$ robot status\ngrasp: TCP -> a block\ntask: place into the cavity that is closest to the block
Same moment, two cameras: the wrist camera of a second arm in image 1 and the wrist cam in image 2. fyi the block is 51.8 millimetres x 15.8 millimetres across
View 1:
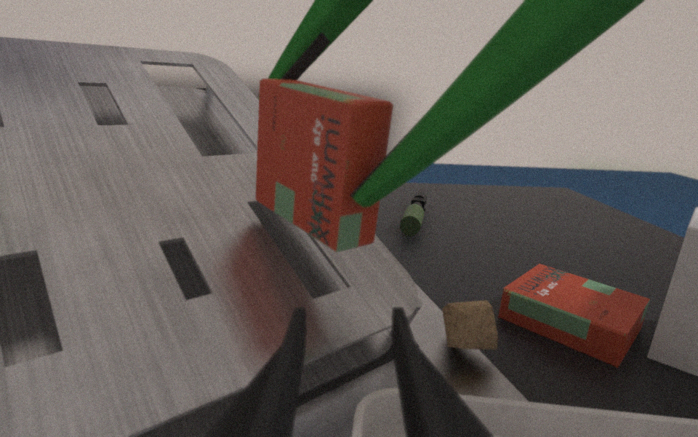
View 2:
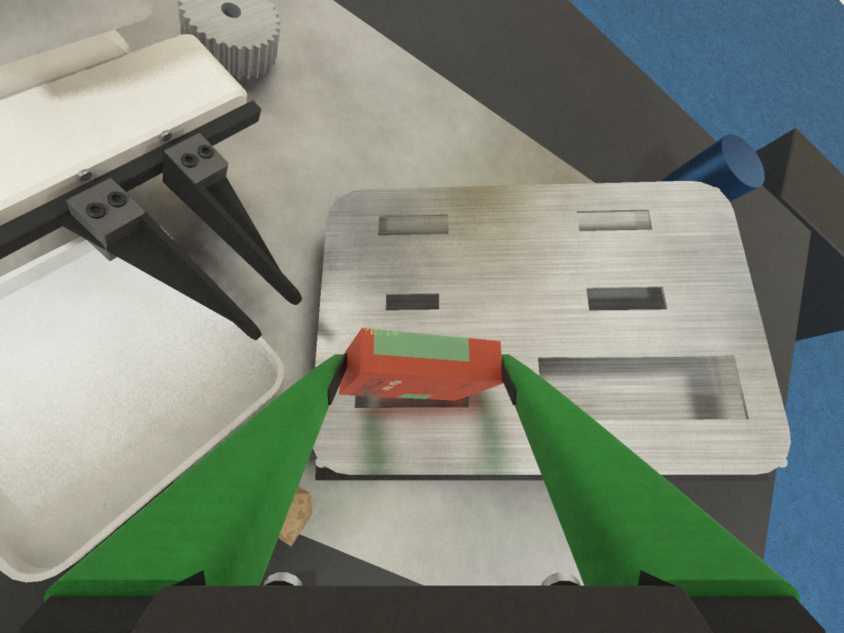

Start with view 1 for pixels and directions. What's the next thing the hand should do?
Swing the block's tail end 14° right and 16° toward the camera, pivoting on its leading end. Move the block 0.0020 m left and 0.0042 m away from the camera. Then guide it straight in.
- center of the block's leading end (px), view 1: [309, 221]
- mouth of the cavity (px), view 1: [296, 242]
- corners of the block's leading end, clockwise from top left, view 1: [258, 201], [289, 197], [369, 244], [336, 252]
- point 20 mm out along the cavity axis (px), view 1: [310, 202]
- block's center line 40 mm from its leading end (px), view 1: [319, 108]
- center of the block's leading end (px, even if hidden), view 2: [399, 379]
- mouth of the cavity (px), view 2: [411, 389]
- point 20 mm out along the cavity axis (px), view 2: [408, 381]
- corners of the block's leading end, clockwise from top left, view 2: [342, 359], [452, 367], [452, 398], [340, 393]
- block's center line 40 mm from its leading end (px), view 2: [429, 360]
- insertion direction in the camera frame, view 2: [0.04, 0.32, 0.95]
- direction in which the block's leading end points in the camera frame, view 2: [-0.32, 0.30, 0.90]
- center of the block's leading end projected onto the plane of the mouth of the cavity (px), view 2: [402, 385]
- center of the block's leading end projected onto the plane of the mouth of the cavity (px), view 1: [298, 251]
